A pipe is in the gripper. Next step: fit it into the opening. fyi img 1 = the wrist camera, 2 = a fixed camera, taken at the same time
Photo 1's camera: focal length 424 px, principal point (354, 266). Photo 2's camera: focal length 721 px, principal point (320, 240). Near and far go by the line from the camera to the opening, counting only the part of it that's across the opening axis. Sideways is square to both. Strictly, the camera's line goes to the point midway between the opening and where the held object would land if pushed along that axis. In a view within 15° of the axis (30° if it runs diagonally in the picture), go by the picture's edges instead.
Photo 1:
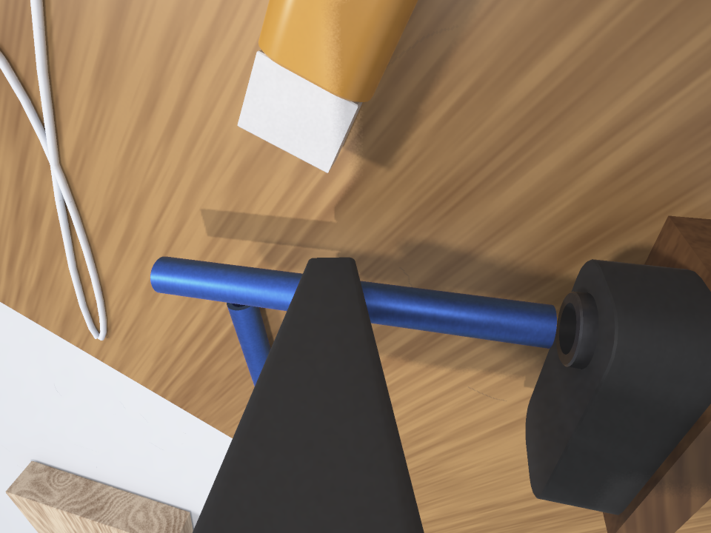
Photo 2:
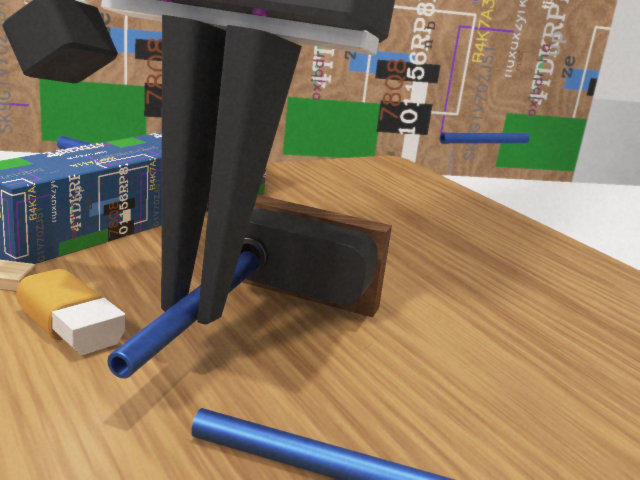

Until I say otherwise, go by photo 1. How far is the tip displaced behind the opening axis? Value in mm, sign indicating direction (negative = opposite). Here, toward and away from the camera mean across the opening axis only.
2.2
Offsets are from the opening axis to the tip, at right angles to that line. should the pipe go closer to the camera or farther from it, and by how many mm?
closer to the camera, 2.2 mm
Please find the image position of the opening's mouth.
(567, 328)
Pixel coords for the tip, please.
(550, 326)
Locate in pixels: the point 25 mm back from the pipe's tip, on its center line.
(435, 311)
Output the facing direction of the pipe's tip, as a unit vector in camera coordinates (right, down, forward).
[0.98, 0.12, -0.18]
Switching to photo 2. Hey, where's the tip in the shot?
(248, 261)
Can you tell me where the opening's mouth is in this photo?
(248, 255)
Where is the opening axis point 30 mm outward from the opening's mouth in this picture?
(216, 280)
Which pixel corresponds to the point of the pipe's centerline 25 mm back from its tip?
(222, 283)
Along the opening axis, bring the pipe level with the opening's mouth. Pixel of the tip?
(251, 259)
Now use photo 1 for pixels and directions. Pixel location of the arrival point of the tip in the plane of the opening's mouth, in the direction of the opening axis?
(564, 328)
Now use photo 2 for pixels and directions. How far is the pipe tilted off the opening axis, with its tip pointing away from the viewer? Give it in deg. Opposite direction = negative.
0
